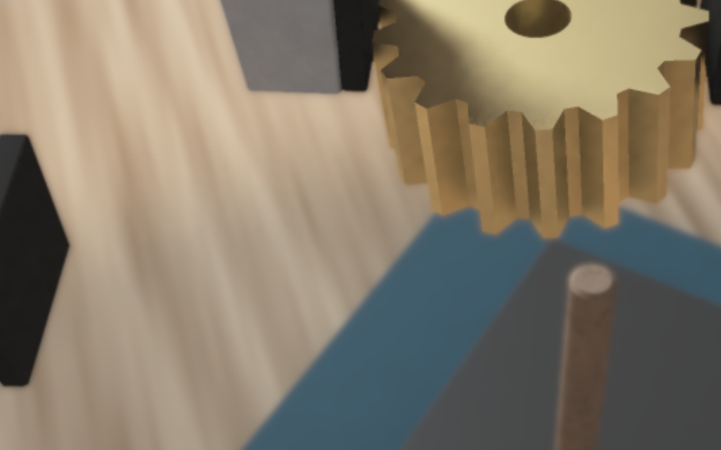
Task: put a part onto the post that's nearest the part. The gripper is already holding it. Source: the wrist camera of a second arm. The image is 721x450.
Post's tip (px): (593, 278)
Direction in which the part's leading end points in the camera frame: [0.07, 0.70, 0.71]
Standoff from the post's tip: 35 mm
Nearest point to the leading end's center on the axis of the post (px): (615, 60)
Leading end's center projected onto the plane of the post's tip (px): (532, 342)
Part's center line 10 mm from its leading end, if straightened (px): (549, 46)

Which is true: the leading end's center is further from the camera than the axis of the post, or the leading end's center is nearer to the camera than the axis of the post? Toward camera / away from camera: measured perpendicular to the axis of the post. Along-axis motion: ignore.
Nearer

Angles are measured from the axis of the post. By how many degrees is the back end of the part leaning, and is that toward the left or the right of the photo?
5.1°, toward the left.

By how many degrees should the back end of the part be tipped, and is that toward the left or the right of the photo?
5.1°, toward the right.

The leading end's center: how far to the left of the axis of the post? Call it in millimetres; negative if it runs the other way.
+7

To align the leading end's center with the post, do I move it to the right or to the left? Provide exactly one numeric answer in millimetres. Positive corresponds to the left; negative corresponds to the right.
-7
